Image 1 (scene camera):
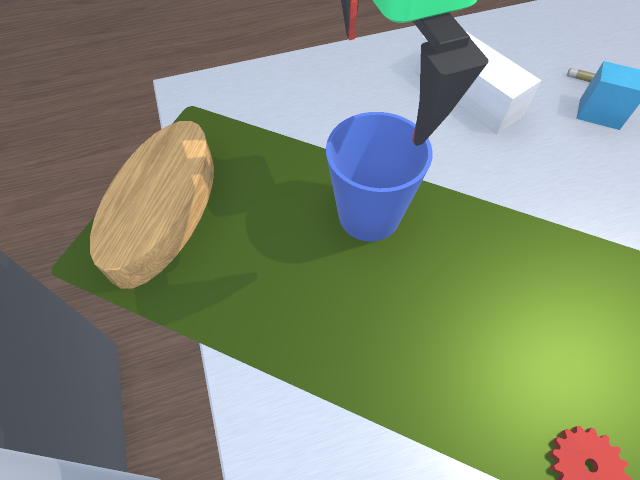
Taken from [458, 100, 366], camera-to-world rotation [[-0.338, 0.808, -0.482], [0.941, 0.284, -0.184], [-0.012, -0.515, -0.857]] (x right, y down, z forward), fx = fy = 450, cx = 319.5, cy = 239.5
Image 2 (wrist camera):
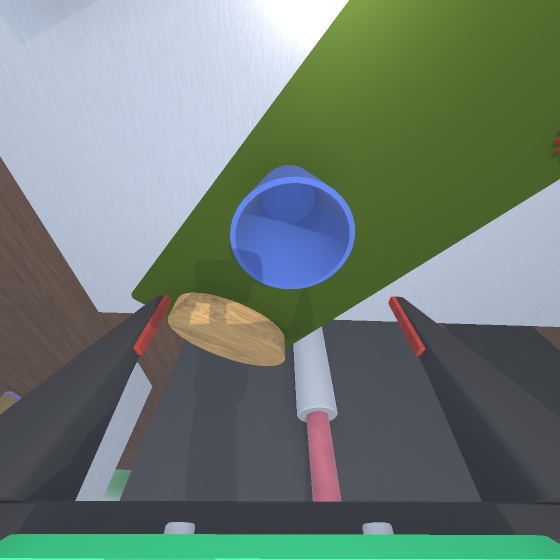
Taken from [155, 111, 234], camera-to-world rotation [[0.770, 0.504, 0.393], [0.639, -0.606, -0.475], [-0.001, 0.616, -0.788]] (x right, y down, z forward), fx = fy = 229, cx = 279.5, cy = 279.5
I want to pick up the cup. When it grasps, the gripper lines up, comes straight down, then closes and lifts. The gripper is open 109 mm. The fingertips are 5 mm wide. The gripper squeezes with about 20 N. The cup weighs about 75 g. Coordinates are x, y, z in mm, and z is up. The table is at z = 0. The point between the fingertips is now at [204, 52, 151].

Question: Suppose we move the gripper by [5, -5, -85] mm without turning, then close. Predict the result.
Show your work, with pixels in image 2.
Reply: Open fingertips: [213, 233] and [348, 234]
Their height above the table: 66 mm
Way in: clear.
The fingers overlap it by 28 mm from their tips.
Width at the pads: 81 mm
Once gripped, the pads press on it about 10° from head-on.
Weight: about 75 g
Center of mass: [289, 214], 8 mm horizontally from the middle of where it's gripped
The pads can hold that.
Answer: It's held firmly, and lifts cleanly.

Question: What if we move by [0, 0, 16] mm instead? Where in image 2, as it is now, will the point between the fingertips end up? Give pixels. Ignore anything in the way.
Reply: [279, 323]

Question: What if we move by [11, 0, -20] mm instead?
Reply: [294, 284]

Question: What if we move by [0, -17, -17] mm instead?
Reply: [261, 295]

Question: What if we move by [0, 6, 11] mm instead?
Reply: [288, 307]
